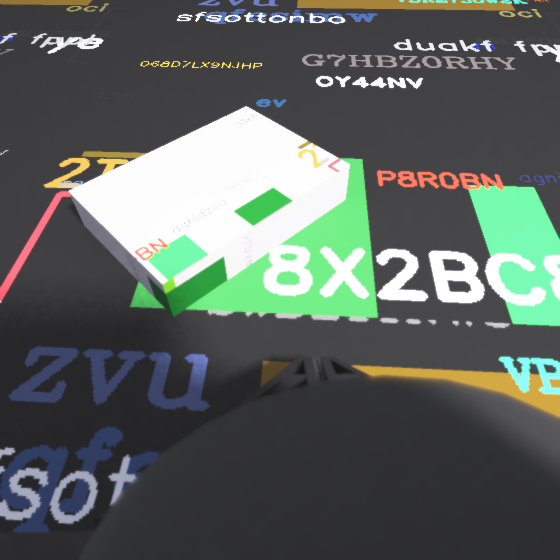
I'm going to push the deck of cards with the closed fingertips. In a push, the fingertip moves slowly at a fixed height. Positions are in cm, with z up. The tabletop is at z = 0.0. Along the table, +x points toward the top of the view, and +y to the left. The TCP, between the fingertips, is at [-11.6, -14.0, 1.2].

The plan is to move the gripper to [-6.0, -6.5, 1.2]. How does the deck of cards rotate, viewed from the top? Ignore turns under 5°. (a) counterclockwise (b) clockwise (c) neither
b

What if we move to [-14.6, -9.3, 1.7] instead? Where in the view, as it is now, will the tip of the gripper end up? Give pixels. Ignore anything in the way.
[127, 486]

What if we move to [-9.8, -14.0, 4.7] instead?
[319, 249]

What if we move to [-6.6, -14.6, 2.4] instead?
[327, 227]

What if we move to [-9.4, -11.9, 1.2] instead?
[247, 314]
